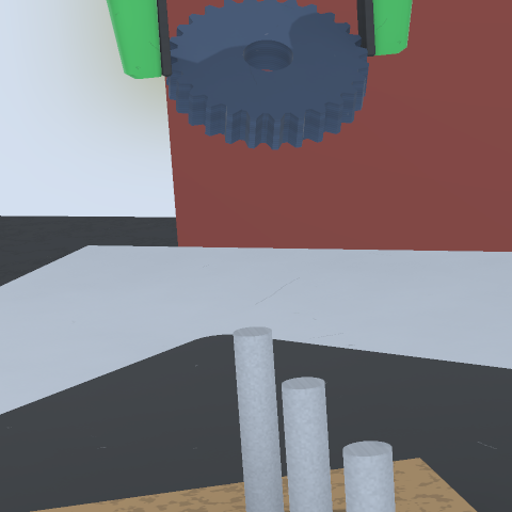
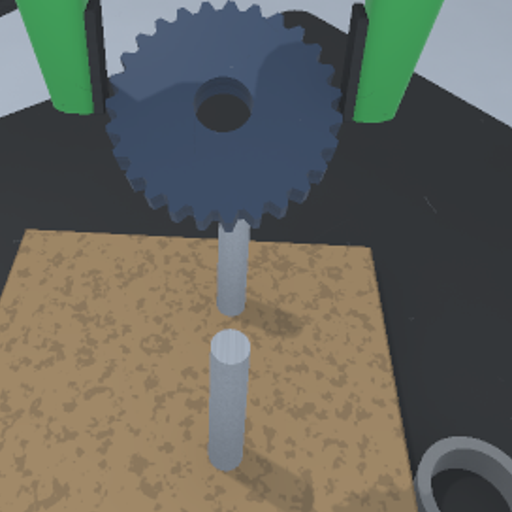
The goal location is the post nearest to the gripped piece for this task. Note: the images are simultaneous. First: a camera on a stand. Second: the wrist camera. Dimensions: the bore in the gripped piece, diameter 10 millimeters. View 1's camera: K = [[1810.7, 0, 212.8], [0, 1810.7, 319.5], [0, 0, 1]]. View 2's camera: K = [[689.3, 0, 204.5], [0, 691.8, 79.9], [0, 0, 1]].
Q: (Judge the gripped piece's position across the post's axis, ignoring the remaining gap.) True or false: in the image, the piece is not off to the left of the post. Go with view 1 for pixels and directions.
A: False

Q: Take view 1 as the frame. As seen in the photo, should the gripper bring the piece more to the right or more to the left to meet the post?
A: It should bring it more to the right.

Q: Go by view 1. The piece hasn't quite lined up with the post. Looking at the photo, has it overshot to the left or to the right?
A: It has overshot to the left.

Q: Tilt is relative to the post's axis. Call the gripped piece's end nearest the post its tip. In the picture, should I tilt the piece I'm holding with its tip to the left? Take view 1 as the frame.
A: No

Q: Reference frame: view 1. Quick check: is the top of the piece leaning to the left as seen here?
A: No.

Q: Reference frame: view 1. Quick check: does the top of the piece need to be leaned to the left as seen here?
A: Yes.

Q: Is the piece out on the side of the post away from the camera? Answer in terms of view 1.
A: Yes

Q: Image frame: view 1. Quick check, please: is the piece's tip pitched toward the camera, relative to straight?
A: No

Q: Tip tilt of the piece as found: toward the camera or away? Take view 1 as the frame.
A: As found, the tip is tilted 32° away from the camera.

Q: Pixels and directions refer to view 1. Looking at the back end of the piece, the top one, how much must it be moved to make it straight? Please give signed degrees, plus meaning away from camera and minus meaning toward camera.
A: +32°
